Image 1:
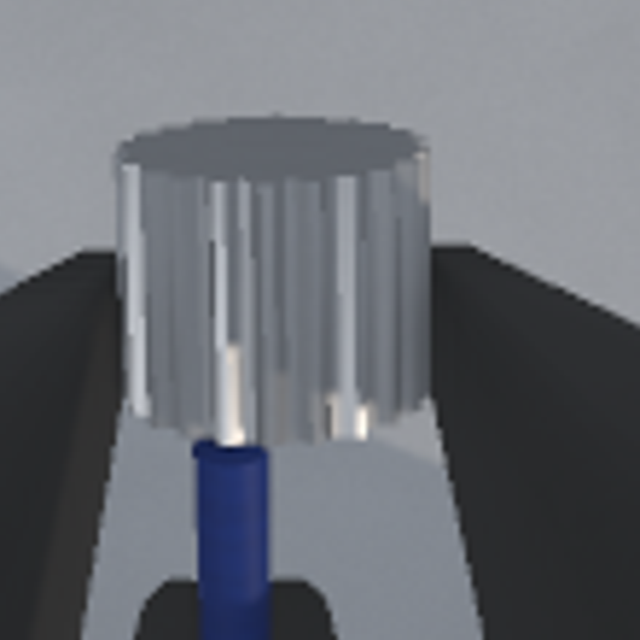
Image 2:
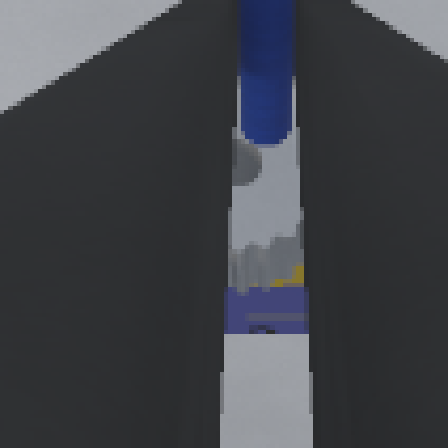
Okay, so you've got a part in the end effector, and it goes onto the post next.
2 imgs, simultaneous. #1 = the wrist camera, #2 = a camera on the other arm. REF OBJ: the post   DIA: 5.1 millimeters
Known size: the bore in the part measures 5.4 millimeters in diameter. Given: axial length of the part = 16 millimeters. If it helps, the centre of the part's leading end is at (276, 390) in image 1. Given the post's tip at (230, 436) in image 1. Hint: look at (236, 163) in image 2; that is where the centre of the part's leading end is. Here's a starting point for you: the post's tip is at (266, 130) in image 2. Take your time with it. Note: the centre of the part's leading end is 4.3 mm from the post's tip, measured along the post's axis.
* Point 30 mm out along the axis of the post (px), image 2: (266, 266)
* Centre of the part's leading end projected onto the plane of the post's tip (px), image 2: (235, 140)
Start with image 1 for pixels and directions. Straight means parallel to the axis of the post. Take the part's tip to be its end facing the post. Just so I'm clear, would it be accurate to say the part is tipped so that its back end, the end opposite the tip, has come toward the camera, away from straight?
No
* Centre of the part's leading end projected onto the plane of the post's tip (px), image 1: (277, 446)
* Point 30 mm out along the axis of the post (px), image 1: (220, 9)
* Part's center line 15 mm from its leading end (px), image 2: (239, 209)
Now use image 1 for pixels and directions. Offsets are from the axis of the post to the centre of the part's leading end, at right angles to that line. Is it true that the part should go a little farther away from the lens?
Yes
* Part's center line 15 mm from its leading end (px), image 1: (272, 165)
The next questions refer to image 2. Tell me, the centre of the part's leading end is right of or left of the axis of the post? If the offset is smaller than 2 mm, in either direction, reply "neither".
Left
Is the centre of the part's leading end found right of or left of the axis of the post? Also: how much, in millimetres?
Left, 3 mm
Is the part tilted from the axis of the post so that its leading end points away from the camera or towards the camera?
Towards
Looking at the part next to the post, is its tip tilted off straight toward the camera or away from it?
Its tip is tilted off toward the camera.
